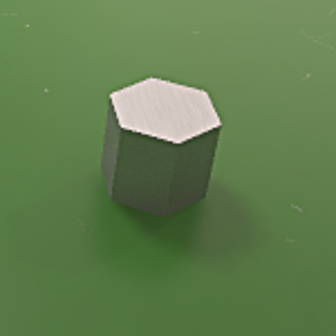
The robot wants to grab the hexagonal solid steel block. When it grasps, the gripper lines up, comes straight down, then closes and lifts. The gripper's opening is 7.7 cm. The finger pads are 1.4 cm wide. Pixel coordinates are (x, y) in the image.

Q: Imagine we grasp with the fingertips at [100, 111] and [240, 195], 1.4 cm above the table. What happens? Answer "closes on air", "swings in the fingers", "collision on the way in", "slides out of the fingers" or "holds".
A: holds
